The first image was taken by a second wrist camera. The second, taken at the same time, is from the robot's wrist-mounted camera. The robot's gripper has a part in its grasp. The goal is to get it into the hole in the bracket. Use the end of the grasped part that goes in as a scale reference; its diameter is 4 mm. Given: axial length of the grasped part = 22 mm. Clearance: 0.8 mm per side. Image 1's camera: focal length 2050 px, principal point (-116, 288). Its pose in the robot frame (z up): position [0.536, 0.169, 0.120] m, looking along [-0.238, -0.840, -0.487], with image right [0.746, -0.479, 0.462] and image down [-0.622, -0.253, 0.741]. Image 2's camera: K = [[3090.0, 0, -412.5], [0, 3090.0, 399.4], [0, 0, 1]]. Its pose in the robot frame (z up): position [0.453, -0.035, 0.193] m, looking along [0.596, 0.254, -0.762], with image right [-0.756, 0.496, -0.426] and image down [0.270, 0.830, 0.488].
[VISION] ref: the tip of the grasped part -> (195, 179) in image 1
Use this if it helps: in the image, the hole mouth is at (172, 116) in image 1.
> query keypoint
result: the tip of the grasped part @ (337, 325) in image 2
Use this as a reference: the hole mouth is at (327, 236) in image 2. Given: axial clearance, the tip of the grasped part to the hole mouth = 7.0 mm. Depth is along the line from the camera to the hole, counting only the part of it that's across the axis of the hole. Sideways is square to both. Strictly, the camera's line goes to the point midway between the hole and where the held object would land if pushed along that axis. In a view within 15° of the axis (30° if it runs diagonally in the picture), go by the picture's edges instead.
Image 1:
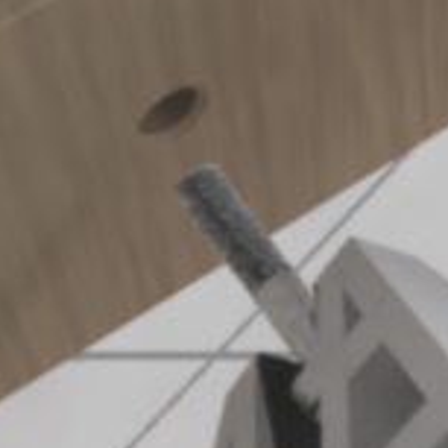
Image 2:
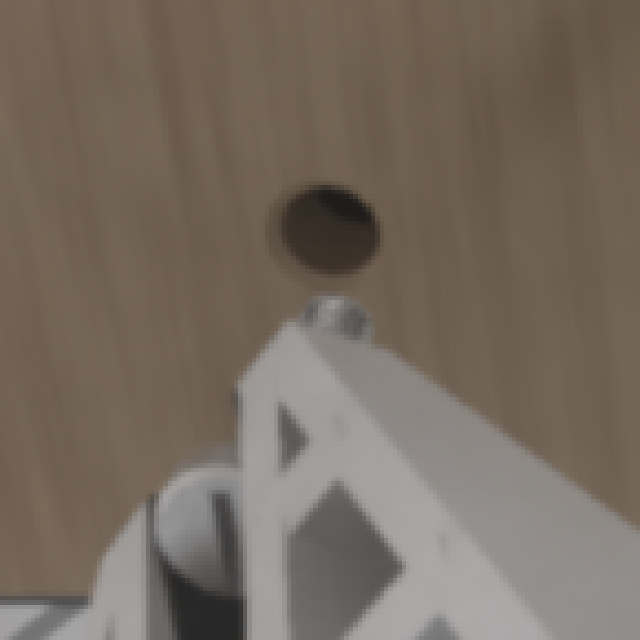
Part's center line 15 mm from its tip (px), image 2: (265, 465)
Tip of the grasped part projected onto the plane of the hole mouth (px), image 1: (148, 117)
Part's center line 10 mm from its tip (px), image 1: (265, 273)
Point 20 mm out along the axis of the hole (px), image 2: (230, 413)
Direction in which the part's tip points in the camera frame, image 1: [-0.46, -0.74, 0.49]
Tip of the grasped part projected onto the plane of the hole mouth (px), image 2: (367, 266)
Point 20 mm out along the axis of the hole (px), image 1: (311, 300)
